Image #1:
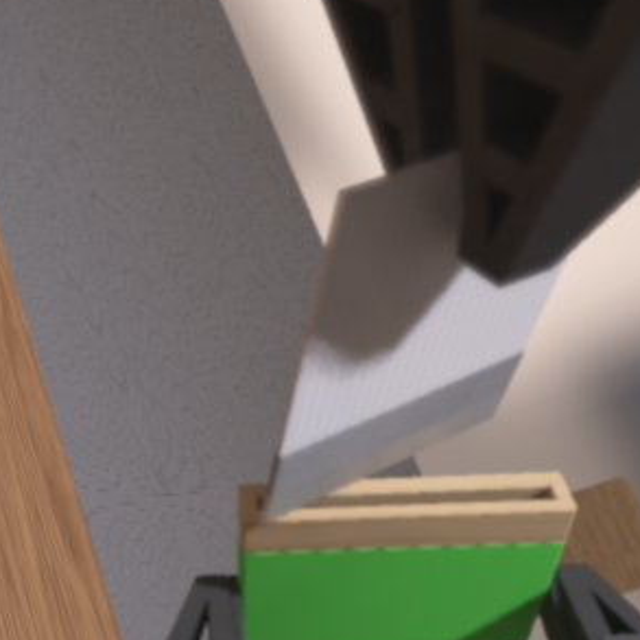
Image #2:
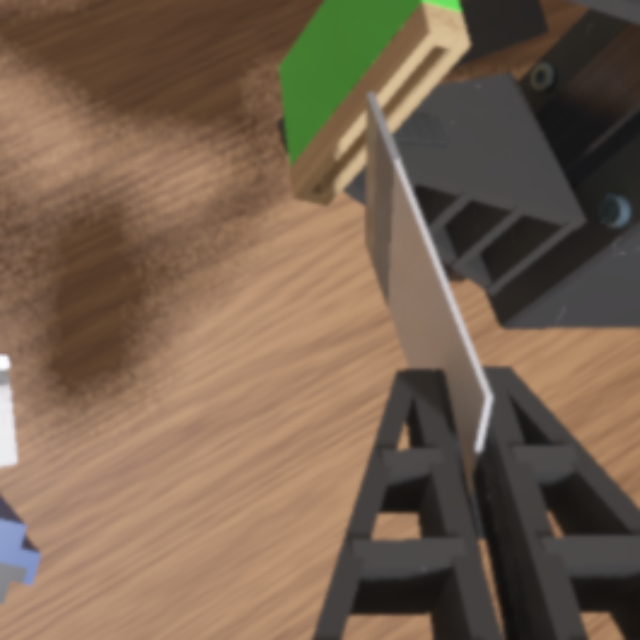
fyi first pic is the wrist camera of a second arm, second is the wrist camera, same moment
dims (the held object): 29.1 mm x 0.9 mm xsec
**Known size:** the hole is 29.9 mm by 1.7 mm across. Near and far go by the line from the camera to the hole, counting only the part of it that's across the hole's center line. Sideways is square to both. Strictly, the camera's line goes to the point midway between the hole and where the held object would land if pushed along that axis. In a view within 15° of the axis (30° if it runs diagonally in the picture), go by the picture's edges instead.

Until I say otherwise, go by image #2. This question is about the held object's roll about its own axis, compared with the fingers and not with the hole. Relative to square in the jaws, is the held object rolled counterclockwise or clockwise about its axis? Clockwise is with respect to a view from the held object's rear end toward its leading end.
counterclockwise

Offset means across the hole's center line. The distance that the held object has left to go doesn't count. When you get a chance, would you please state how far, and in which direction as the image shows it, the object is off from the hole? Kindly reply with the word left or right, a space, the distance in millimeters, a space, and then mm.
left 1 mm

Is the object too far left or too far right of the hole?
left

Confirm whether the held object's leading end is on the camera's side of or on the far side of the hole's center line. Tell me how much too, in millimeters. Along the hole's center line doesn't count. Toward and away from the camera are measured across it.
2 mm to the far side

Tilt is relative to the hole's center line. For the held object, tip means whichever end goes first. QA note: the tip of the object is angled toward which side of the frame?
Left

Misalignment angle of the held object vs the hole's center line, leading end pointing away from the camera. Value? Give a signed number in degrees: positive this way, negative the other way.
1

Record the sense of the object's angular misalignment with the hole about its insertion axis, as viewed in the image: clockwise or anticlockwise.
anticlockwise
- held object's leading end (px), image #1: (382,464)
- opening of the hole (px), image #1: (402,497)
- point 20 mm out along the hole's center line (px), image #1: (430,347)
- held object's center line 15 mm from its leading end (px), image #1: (421,360)
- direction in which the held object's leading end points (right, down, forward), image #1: [-0.01, 0.69, 0.72]
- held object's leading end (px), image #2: (369,174)
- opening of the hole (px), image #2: (373,128)
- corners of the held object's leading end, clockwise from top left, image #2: (366,95), (374,94), (371,240), (364,241)
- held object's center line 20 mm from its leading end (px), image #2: (419,313)
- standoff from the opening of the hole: 5 mm
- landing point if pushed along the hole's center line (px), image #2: (363,141)
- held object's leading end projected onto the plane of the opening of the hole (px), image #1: (376,498)

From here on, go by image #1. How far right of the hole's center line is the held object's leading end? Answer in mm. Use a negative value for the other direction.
-2

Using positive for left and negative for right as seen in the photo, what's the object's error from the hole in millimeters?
+2 mm
